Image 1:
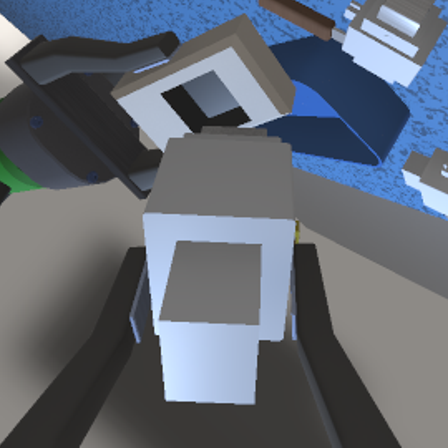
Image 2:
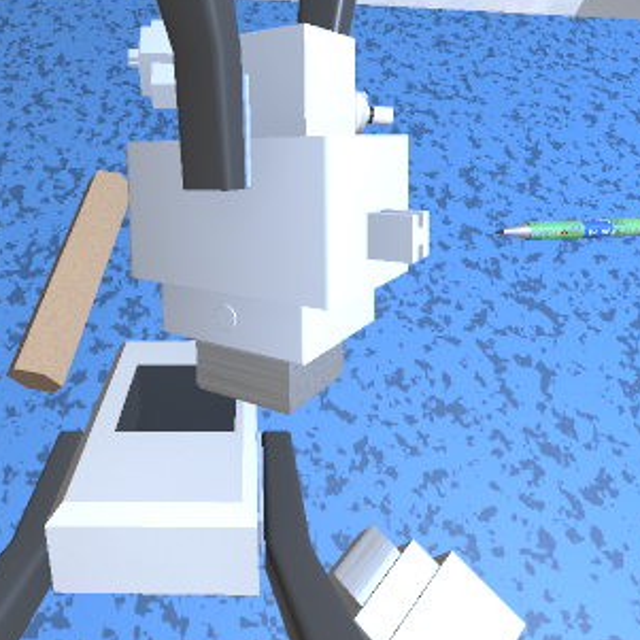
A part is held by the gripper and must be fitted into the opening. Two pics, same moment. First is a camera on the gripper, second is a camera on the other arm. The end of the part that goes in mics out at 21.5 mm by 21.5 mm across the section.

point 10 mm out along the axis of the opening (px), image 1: (196, 127)
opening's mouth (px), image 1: (205, 107)
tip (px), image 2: (271, 382)
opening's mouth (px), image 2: (181, 394)
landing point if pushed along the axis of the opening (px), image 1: (236, 145)
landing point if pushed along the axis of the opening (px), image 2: (271, 394)
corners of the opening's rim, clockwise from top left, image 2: (137, 364), (237, 363), (234, 431), (114, 431)
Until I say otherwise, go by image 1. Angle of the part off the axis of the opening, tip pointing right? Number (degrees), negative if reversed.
-7
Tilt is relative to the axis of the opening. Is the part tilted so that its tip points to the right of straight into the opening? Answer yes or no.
no
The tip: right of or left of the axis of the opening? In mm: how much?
right, 14.4 mm
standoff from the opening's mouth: 2.8 mm
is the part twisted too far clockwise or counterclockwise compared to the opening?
clockwise
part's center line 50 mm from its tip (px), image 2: (266, 137)
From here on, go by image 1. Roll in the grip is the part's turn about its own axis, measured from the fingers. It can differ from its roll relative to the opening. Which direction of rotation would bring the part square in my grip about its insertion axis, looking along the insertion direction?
Counterclockwise
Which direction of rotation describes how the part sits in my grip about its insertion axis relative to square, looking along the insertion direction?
Clockwise
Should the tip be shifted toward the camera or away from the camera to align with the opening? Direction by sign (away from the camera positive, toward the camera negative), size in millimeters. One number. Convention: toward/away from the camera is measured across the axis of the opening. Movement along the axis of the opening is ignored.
-11.9
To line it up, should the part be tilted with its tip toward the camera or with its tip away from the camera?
Tilt it 8° with its tip toward the camera.
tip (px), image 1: (234, 151)
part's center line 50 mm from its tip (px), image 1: (219, 283)
